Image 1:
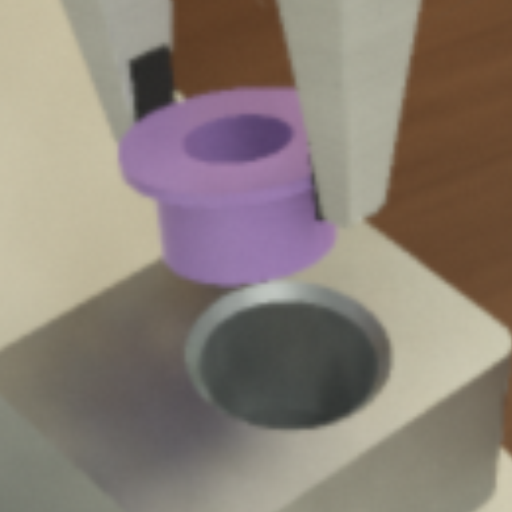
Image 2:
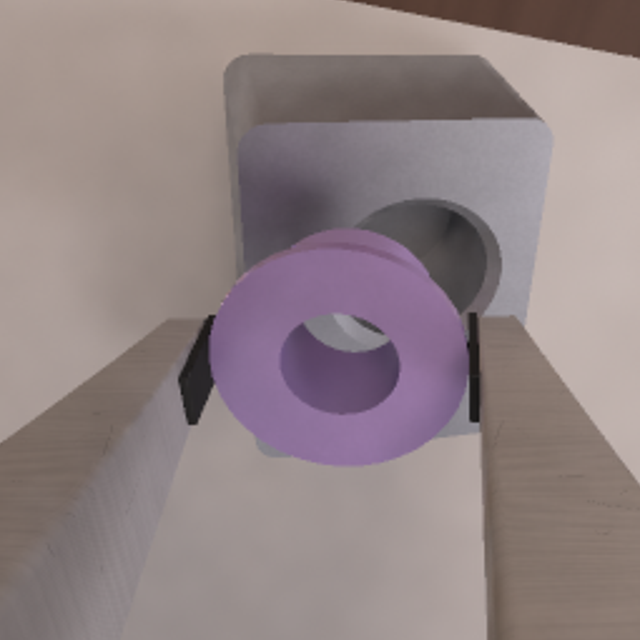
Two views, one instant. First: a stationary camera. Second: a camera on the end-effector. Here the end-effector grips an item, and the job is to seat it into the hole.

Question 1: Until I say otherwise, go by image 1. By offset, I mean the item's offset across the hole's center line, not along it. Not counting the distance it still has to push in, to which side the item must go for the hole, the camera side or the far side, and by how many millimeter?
To the camera side, 11 mm.

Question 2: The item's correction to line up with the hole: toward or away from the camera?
Toward

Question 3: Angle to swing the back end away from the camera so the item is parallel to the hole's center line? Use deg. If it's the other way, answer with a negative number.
-14

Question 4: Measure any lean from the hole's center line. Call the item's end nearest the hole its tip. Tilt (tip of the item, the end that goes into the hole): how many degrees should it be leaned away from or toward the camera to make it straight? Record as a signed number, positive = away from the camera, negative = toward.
14°

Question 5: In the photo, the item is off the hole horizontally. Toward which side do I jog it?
The right side

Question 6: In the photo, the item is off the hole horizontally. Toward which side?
The left side
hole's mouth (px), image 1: (289, 353)
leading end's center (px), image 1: (249, 241)
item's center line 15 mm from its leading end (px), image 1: (238, 147)
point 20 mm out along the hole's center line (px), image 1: (294, 249)
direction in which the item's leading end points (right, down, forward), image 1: [0.08, 0.94, 0.32]
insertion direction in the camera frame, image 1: [-0.07, 0.84, 0.55]
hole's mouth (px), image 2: (416, 279)
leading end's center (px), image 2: (352, 306)
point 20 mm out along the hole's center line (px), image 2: (448, 350)
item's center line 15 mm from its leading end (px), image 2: (341, 360)
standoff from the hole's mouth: 11 mm
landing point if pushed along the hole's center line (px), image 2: (339, 269)
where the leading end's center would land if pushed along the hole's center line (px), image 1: (247, 296)

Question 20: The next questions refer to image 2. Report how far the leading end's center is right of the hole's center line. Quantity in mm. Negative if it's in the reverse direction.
-11
